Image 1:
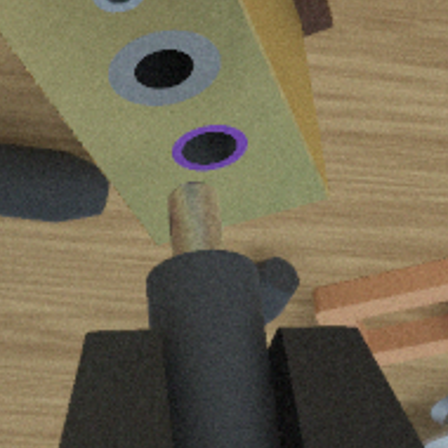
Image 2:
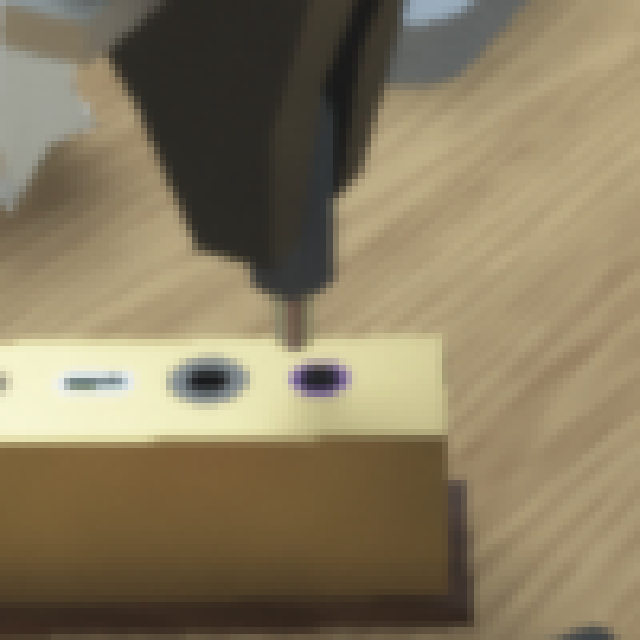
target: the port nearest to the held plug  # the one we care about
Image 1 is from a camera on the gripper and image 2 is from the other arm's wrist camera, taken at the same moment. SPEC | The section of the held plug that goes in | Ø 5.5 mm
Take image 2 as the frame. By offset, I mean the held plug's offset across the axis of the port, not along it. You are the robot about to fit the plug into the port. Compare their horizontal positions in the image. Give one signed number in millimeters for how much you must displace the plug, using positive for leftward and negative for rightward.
-3 mm
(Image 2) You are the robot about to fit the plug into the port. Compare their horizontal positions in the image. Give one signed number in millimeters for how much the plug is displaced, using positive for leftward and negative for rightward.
+3 mm
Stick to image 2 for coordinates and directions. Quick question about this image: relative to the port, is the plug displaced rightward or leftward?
It's displaced leftward.
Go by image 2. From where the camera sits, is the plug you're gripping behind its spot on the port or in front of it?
In front
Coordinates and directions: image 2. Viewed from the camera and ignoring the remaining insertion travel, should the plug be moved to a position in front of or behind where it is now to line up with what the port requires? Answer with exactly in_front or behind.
behind
